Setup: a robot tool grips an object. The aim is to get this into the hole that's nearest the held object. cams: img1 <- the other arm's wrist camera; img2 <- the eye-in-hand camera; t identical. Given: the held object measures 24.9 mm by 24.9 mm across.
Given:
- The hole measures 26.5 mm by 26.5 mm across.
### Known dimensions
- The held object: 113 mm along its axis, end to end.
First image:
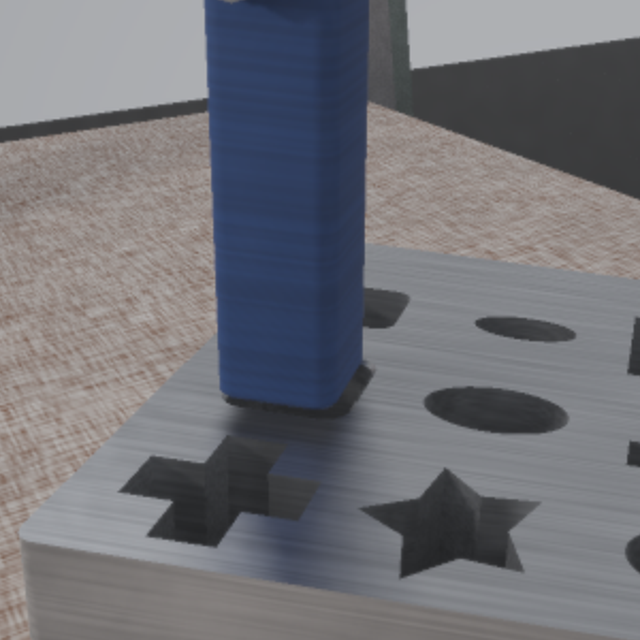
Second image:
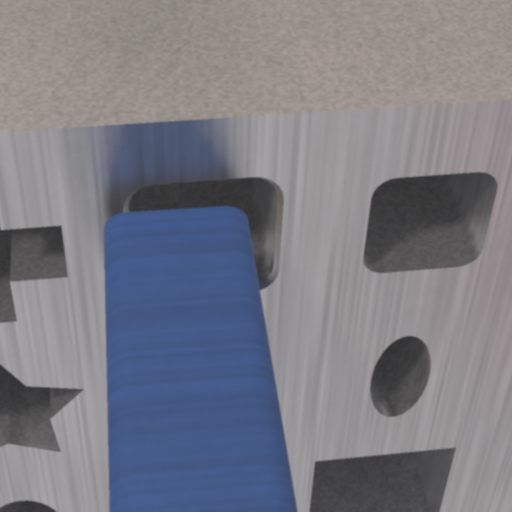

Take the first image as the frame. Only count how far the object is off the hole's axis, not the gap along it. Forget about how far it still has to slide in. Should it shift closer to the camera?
No
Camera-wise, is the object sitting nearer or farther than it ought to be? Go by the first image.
nearer
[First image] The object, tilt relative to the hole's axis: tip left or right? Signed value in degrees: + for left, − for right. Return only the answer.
-0.5
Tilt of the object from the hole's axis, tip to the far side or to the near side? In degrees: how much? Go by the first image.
1.4° to the far side
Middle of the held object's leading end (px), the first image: (293, 377)
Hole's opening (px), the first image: (301, 381)
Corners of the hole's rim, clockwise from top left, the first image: (266, 346), (377, 362), (341, 419), (218, 401)
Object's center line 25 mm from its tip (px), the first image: (292, 271)
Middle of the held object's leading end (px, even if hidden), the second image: (177, 257)
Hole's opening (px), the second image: (204, 241)
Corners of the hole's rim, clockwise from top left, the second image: (127, 190), (279, 179), (273, 287), (134, 298)
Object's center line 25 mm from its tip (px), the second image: (187, 363)
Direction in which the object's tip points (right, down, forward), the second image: [-0.10, -0.68, 0.73]
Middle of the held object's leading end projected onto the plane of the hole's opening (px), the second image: (175, 243)
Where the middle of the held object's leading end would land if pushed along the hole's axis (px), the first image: (293, 392)
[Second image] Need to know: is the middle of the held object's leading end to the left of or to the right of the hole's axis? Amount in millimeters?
5.2 mm left
